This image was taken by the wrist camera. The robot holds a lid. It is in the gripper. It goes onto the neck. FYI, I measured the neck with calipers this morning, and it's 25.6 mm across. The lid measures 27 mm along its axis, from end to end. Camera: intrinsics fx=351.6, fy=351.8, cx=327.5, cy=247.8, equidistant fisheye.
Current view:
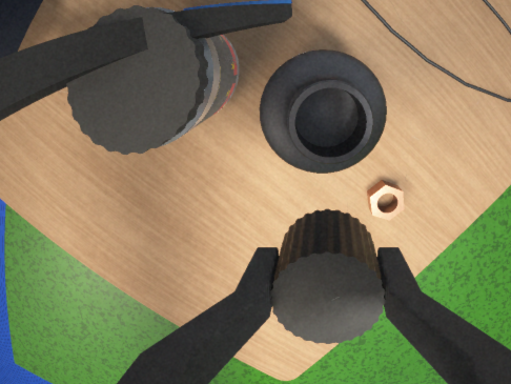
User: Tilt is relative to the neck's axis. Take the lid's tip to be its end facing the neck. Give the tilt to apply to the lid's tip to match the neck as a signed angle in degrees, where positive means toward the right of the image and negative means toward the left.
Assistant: -5.2°

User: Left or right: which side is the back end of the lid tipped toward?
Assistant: Left

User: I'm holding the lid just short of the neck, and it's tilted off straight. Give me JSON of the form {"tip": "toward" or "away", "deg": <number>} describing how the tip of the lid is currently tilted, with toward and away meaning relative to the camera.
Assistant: {"tip": "away", "deg": 2.1}

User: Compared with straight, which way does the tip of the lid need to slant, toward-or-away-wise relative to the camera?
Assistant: Toward the camera

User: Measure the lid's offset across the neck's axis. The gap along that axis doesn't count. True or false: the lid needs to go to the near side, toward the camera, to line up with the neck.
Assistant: True

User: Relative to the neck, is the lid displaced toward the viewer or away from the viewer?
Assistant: Away from the viewer

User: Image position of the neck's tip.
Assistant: (331, 123)

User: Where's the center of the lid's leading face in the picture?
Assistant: (327, 252)

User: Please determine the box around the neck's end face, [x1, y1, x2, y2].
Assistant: [288, 81, 372, 163]

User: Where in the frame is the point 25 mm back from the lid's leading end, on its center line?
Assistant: (327, 298)

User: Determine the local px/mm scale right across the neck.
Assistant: 3.4

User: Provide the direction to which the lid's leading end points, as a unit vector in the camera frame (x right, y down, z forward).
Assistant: [0.00, -0.48, 0.88]

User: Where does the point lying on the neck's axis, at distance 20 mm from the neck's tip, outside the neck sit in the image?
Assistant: (340, 136)

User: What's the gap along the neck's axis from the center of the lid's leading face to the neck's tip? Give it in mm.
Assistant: Unclear from nearly end-on: probably 0 to 9 mm. A look from the side would settle it.

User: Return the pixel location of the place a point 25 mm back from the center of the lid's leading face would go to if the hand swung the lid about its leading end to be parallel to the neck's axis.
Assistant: (336, 298)

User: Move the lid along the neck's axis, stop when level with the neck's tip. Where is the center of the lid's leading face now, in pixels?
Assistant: (327, 247)

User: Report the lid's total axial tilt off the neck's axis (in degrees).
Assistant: 5.6 deg
